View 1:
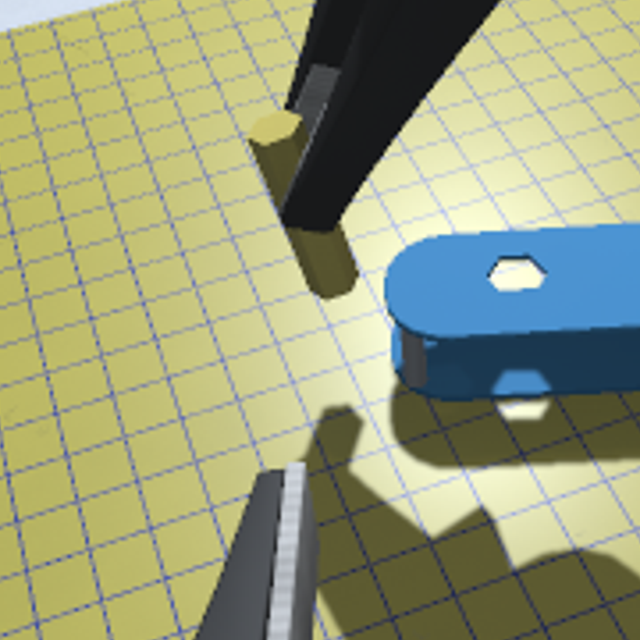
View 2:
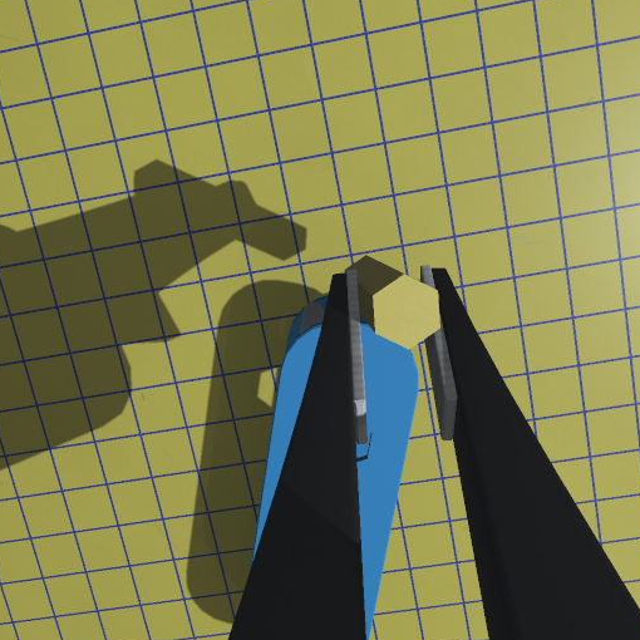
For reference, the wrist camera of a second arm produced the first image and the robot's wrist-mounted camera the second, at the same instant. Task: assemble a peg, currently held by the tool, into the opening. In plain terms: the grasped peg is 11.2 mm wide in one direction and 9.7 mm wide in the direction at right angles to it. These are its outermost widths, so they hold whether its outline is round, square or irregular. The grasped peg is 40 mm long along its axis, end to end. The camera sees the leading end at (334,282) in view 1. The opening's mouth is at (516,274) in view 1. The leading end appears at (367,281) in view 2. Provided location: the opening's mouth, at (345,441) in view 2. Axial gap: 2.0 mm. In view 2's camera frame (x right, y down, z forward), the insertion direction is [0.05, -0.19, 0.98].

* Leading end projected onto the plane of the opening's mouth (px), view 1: (335,289)
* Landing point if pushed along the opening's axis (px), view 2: (367,278)
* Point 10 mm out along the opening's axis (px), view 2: (345,467)
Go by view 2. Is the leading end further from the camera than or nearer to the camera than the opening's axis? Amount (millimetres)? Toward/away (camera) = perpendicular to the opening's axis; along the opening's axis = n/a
38 mm nearer
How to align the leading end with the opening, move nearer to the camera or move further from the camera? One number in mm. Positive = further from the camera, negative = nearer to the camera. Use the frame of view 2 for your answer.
38
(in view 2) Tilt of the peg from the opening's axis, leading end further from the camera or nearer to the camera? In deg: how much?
9 deg further
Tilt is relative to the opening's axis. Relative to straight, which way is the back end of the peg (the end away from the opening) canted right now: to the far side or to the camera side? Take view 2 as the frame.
Camera side
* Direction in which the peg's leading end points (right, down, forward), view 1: [0.25, 0.69, 0.68]
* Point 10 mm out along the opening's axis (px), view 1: (516,239)
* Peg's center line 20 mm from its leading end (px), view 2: (383,293)
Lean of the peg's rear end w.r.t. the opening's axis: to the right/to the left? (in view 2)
Right
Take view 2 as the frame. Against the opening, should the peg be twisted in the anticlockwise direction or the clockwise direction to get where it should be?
clockwise
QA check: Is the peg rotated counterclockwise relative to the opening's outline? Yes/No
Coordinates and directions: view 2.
Yes
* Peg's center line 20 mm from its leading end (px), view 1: (306,209)
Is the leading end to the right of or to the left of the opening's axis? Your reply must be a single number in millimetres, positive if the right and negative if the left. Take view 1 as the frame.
-39
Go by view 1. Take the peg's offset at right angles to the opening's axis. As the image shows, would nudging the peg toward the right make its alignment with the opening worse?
No
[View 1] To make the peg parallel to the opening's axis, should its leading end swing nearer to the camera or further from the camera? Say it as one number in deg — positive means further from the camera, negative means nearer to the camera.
5
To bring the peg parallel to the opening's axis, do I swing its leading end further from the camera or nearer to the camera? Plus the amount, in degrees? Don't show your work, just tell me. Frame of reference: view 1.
5 deg further
